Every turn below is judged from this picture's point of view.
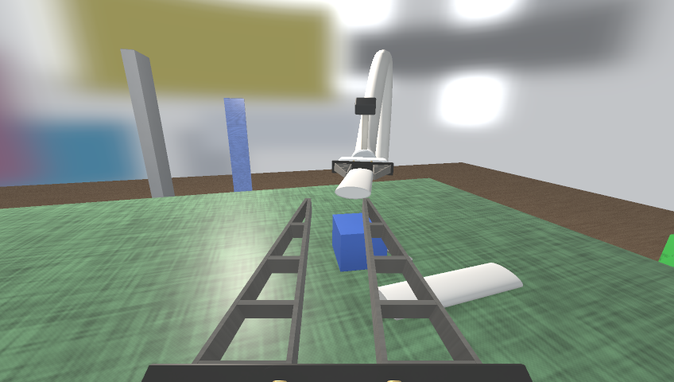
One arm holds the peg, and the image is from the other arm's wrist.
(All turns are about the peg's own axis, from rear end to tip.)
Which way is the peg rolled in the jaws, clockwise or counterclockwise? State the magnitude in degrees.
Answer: 0.0 degrees
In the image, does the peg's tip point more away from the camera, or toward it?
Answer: Toward
